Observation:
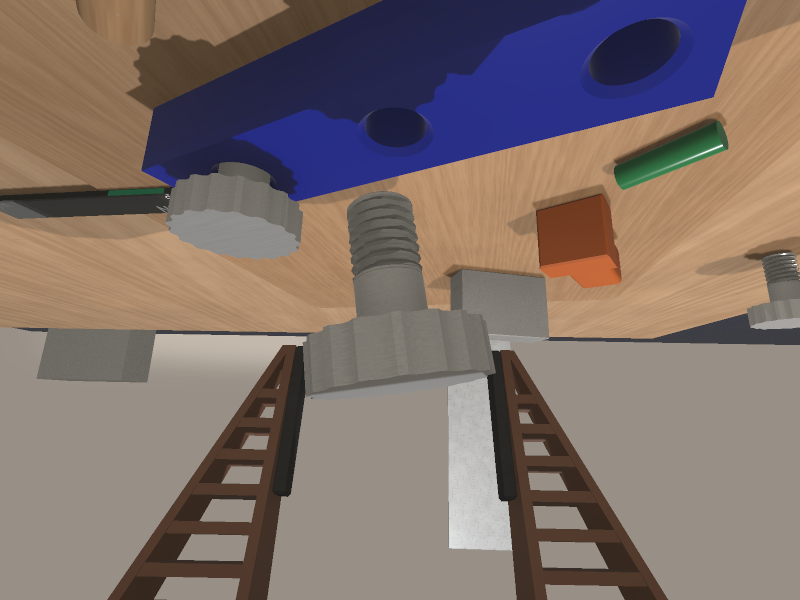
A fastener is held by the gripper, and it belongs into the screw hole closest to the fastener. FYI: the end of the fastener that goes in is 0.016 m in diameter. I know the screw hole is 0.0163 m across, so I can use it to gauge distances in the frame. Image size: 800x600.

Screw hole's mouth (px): [395, 134]
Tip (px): [379, 208]
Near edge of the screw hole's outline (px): [396, 113]
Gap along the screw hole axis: 24 mm
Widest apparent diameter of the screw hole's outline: 62 px
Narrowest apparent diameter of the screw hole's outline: 40 px
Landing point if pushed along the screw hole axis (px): [382, 120]
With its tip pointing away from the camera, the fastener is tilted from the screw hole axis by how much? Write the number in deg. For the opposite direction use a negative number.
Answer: 3.5
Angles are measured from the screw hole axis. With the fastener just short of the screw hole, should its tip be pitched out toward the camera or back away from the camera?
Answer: Out toward the camera
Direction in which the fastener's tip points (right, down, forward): [-0.13, -0.95, 0.29]
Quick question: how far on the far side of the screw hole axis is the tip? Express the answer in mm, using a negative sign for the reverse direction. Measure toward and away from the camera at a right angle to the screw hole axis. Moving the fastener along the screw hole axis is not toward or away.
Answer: -5
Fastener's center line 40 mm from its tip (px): [400, 379]
